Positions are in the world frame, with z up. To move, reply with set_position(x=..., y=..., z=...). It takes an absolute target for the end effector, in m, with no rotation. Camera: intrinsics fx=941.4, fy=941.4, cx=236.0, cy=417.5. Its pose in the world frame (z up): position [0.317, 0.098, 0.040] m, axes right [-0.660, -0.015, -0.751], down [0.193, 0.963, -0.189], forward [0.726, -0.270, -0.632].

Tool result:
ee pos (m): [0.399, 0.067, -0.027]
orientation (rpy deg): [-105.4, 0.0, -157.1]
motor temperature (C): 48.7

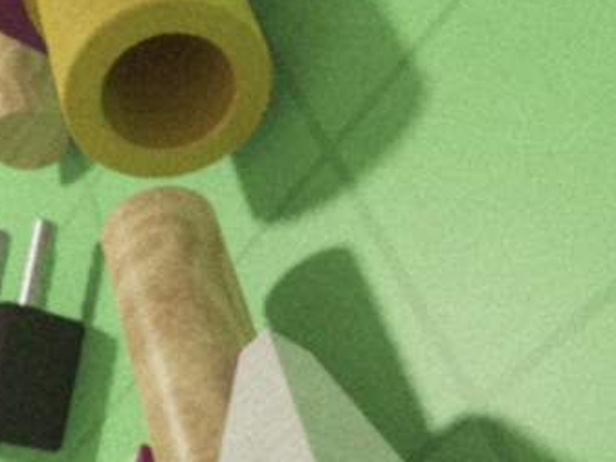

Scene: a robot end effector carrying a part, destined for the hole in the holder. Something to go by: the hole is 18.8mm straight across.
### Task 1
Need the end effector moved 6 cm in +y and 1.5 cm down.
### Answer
set_position(x=0.399, y=0.127, z=-0.042)
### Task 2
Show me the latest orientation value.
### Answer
[-105.4, 0.0, -157.1]
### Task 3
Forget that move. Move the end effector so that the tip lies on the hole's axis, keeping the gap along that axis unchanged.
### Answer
set_position(x=0.390, y=0.063, z=-0.025)
